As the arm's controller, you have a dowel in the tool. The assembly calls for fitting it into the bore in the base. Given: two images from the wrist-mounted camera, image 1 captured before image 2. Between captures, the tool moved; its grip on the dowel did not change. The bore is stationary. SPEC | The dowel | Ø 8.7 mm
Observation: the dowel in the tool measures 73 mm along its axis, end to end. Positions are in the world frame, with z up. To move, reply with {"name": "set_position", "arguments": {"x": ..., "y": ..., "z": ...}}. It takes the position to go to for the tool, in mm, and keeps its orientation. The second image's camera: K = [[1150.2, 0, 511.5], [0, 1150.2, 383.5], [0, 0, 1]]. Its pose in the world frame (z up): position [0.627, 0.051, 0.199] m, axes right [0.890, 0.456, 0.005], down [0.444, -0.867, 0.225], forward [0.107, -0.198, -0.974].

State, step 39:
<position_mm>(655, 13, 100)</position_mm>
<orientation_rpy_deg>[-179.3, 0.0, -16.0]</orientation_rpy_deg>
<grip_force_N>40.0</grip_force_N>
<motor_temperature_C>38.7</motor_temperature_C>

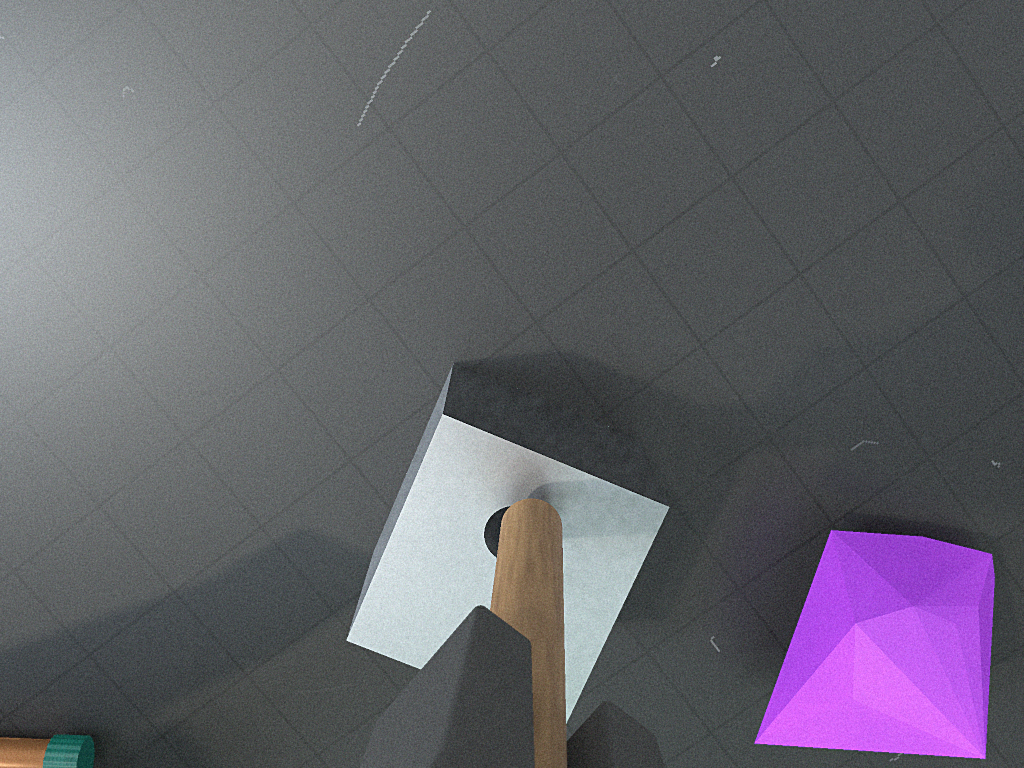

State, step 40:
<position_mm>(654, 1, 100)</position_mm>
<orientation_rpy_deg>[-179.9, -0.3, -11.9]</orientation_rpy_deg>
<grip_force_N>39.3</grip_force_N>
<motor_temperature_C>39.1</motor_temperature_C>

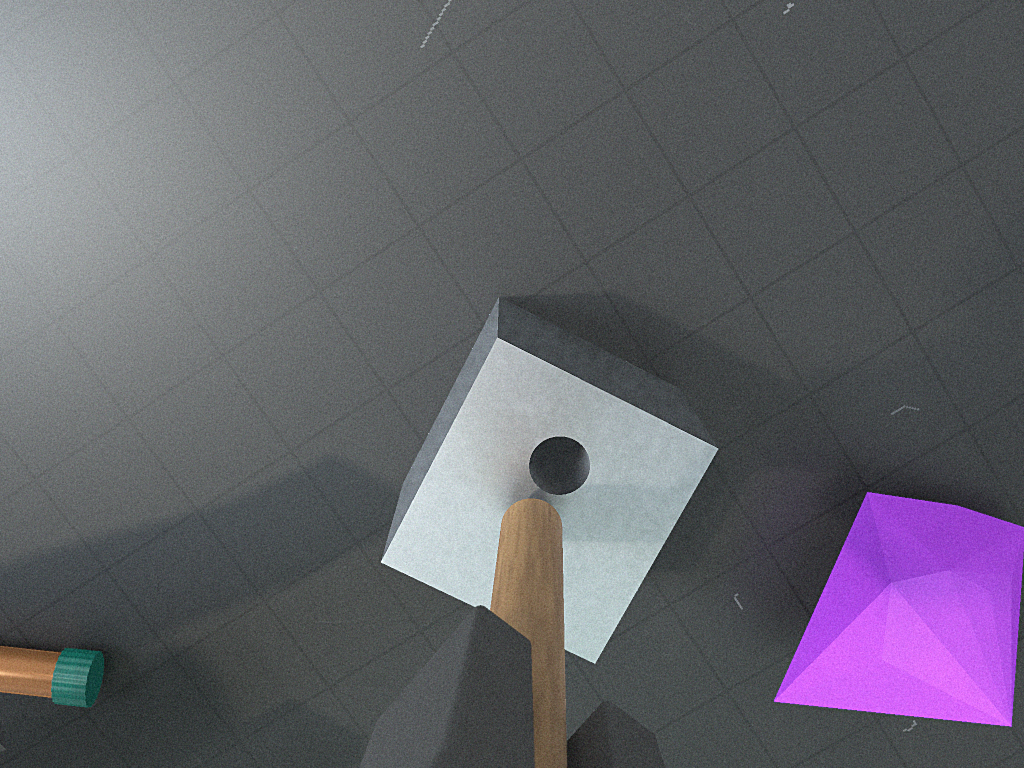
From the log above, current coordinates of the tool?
(654, 1, 100)
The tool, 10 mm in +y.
{"name": "set_position", "arguments": {"x": 654, "y": 11, "z": 100}}
